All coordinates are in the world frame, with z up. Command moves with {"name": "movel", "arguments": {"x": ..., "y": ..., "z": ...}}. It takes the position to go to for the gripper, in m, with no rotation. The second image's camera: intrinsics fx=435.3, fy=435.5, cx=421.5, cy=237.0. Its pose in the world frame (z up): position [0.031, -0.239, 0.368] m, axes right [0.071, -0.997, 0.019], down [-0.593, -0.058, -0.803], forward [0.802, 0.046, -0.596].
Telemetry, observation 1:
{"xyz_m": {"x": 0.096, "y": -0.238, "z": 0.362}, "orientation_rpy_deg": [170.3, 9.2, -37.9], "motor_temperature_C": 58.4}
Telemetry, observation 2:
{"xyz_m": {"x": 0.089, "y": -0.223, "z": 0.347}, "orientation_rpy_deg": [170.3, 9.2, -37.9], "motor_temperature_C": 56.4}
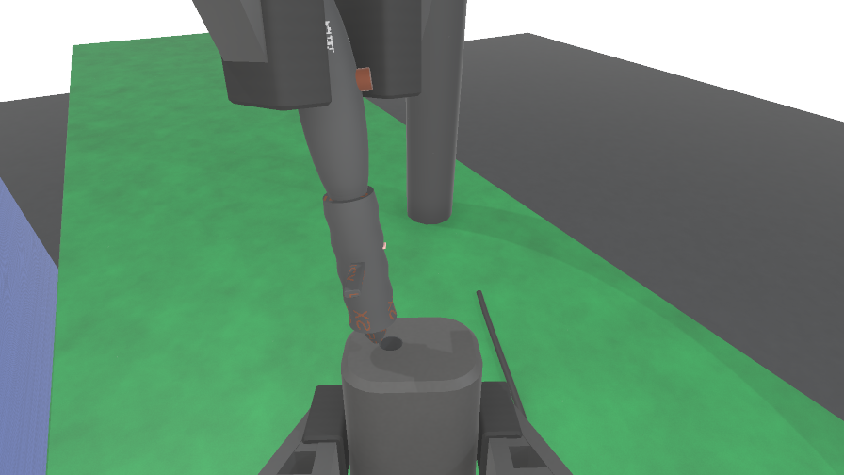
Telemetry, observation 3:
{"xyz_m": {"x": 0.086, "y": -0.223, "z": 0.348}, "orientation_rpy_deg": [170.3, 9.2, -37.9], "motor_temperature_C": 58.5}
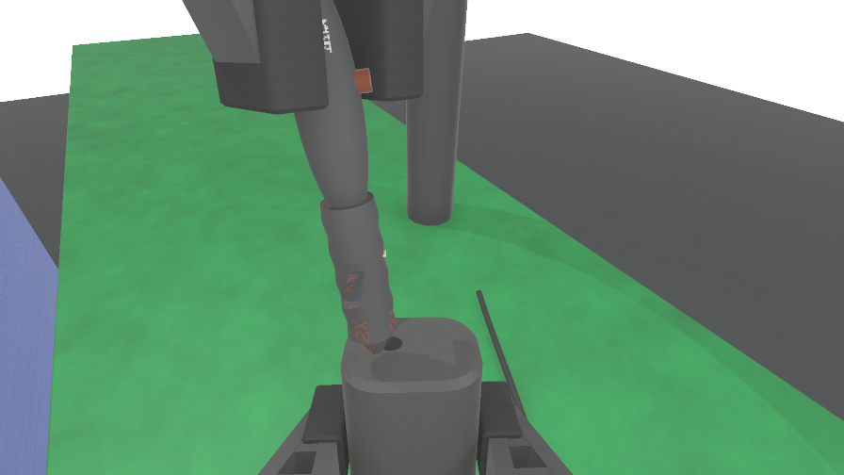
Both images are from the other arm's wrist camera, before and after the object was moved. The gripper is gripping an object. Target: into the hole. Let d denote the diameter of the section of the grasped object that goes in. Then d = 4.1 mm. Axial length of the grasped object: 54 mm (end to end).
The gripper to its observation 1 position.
{"name": "movel", "arguments": {"x": 0.096, "y": -0.238, "z": 0.362}}
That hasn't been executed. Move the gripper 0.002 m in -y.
{"name": "movel", "arguments": {"x": 0.086, "y": -0.225, "z": 0.348}}
